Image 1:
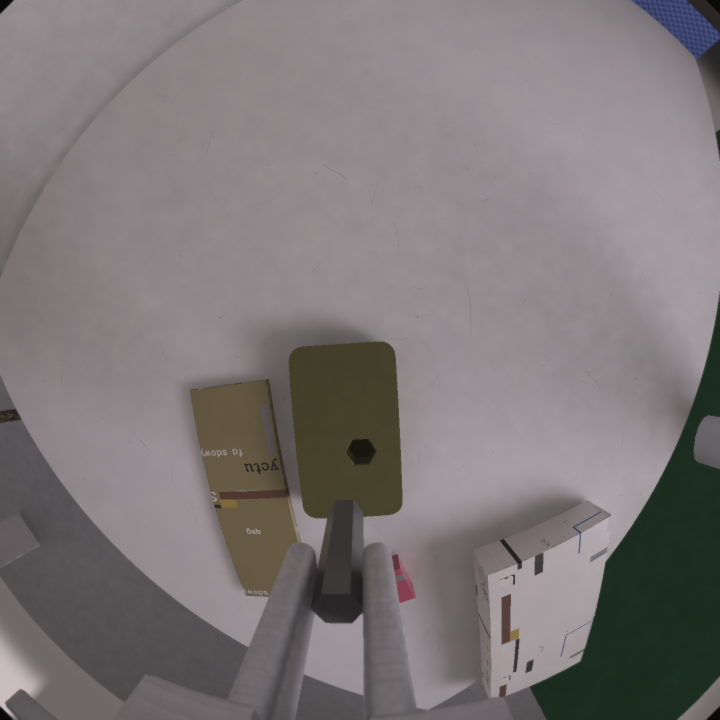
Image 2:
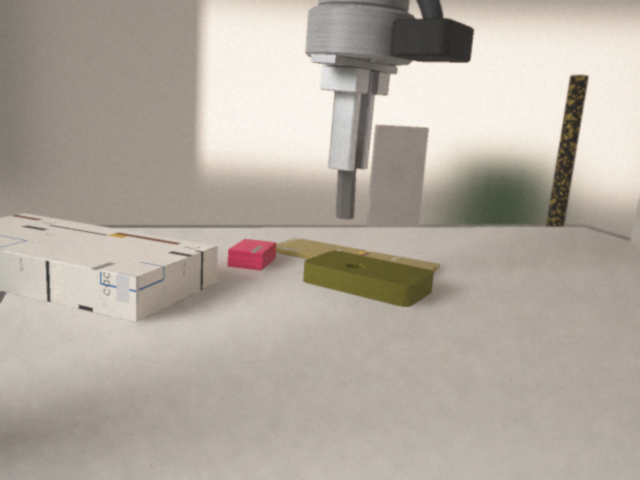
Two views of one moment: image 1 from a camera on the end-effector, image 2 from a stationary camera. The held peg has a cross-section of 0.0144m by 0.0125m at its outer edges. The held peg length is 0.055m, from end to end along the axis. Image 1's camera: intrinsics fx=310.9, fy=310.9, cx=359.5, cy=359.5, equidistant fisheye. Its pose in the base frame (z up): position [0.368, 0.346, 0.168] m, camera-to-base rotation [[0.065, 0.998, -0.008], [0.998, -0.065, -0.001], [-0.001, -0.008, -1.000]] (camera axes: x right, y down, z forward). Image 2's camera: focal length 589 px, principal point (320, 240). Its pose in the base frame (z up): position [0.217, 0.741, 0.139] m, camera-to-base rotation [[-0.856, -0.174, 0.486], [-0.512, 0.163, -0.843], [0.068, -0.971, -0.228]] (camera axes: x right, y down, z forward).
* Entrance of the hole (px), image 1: (360, 452)
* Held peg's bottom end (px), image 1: (345, 512)
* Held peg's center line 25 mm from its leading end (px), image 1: (342, 547)
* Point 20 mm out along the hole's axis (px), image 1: (360, 464)
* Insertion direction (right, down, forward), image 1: [0.00, 0.01, 1.00]
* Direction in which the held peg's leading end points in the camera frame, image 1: [0.00, -0.03, 1.00]
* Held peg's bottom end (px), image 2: (344, 217)
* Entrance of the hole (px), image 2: (355, 265)
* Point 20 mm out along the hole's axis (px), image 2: (357, 240)
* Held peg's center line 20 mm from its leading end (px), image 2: (346, 192)
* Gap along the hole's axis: 34.6 mm
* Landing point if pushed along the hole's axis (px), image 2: (341, 260)
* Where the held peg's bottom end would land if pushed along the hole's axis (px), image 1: (348, 482)
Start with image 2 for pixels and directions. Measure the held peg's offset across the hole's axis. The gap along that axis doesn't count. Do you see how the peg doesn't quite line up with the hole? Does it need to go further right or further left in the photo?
It needs to go further right.
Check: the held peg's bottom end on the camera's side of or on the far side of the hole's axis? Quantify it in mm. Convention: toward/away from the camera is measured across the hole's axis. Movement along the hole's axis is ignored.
13.9 mm to the far side
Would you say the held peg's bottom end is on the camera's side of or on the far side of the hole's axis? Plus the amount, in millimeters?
13.9 mm to the far side
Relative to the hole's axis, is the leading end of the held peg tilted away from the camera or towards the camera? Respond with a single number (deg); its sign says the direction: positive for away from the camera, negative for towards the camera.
-0.9
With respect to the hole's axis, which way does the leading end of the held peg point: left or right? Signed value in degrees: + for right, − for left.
+1.8
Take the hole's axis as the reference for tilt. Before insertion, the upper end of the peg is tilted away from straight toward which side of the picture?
Left
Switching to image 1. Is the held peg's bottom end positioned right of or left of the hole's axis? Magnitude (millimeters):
5.4 mm left
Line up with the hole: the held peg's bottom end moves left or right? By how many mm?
5.4 mm right
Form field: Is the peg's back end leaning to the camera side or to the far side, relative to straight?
The back end leans 2.0° to the far side.
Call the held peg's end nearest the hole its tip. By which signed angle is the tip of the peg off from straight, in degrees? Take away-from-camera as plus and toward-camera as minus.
-2.0°
